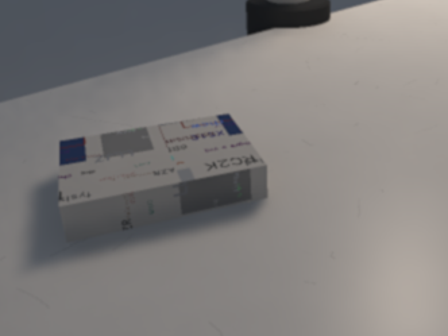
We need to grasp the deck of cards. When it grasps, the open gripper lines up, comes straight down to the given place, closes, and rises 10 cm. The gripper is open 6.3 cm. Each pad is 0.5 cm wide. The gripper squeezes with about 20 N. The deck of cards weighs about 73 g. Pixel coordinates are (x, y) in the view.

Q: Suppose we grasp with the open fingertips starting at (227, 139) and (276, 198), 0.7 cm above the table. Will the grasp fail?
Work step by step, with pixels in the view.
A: Way in: a finger hits the deck of cards at (226, 118).
Answer: Yes.
